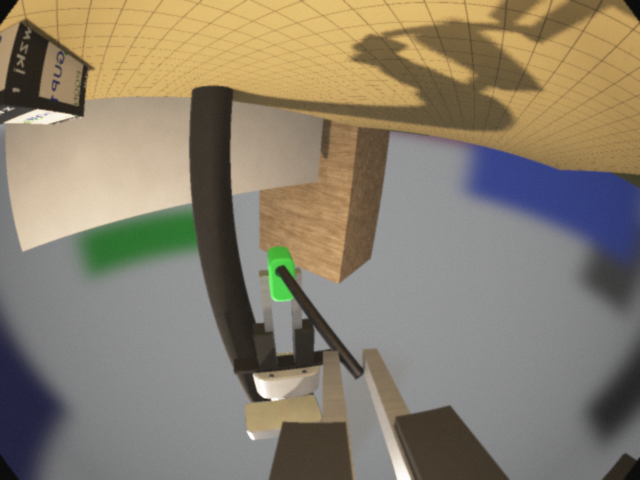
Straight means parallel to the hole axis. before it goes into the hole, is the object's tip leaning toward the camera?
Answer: yes
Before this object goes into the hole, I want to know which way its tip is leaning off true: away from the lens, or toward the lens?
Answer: Toward the lens
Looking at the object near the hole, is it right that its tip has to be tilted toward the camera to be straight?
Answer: No
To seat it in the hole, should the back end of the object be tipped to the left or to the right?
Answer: left
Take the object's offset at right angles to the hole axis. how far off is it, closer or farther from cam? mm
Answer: closer, 2.7 mm
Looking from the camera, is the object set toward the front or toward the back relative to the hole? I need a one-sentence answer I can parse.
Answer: It is set toward the front.
